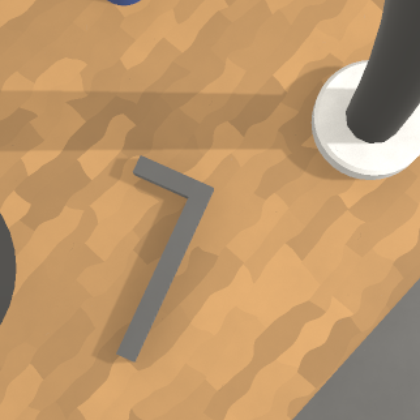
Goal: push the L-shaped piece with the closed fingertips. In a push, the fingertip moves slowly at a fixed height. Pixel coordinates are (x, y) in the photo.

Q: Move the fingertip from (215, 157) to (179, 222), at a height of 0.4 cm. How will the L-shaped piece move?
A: It slides along with almost no turn.
